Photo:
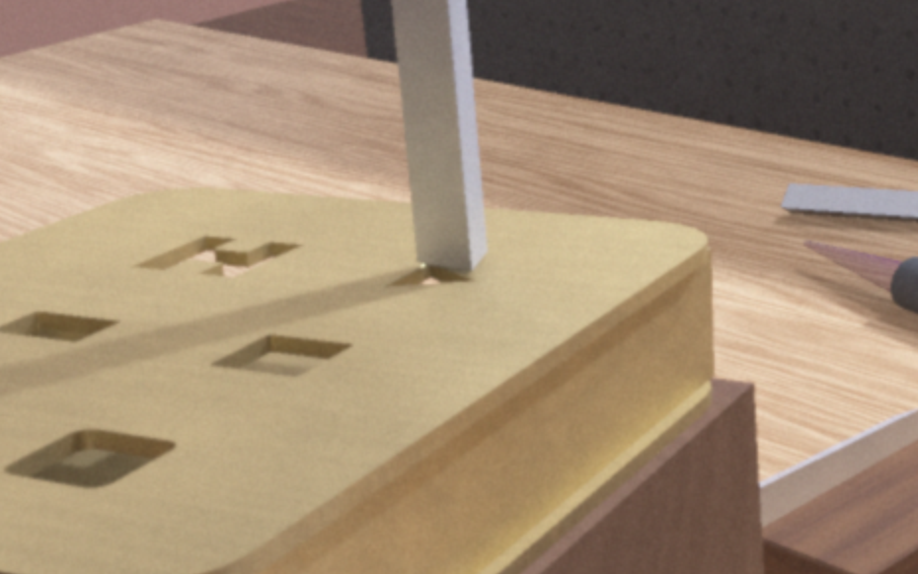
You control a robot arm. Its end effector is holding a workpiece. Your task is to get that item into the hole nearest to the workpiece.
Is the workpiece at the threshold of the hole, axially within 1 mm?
Yes
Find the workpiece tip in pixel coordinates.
[459, 263]
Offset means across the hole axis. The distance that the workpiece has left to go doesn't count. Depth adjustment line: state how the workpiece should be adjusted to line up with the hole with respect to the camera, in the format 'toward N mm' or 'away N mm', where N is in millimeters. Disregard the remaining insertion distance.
toward 4.3 mm
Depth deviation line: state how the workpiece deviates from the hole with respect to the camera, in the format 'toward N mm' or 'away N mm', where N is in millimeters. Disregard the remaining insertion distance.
away 4.3 mm
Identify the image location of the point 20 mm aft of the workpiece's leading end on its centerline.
[446, 120]
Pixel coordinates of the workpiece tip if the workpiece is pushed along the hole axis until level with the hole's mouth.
[459, 265]
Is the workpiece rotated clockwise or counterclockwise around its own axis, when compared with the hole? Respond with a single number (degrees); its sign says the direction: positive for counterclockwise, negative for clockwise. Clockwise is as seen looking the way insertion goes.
-43
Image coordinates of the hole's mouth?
[429, 276]
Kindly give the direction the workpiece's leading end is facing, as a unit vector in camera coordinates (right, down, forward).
[0.09, 0.96, 0.25]
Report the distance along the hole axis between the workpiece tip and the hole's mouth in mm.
0.3 mm
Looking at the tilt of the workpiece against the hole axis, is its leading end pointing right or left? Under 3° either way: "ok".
ok
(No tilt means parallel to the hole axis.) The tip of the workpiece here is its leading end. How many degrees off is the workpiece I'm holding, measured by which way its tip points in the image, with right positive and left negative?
2°
